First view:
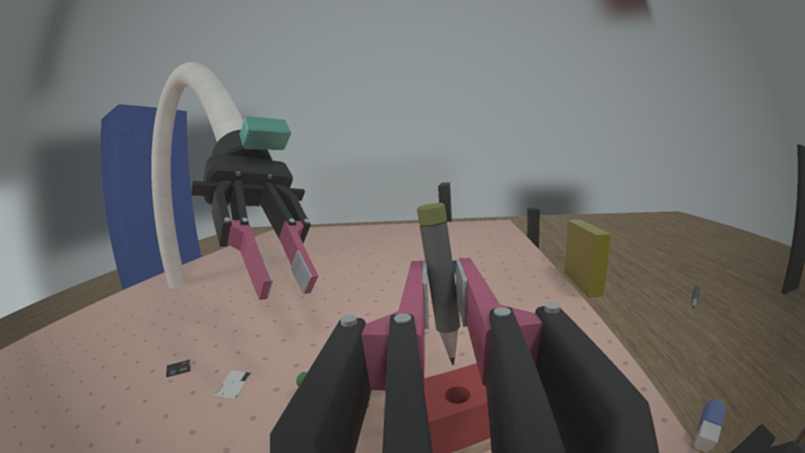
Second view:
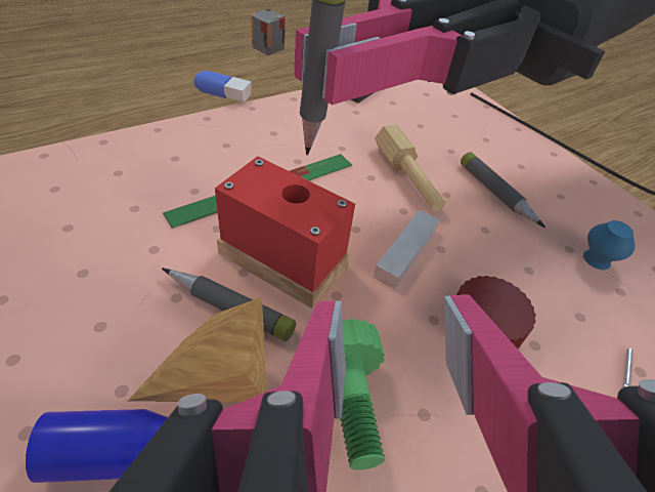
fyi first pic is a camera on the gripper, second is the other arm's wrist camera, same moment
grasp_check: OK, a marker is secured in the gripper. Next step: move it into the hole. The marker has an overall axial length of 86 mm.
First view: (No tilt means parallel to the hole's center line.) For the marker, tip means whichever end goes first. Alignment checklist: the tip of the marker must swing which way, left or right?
left
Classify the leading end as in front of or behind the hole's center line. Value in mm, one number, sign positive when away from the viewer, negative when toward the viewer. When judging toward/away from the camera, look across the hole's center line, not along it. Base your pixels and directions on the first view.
-4
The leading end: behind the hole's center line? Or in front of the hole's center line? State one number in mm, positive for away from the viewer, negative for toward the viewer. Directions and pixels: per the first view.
-4
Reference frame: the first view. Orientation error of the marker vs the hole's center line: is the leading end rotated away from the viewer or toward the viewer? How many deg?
0°
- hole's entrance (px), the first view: (457, 394)
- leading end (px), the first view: (453, 364)
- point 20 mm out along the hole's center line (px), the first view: (458, 370)
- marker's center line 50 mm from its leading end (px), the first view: (441, 280)
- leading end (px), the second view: (307, 154)
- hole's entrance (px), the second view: (295, 193)
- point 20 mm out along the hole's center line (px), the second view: (297, 164)
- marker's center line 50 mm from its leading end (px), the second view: (319, 64)
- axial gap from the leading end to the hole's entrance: 27 mm
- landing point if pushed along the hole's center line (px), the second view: (304, 195)
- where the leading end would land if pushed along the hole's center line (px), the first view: (452, 399)
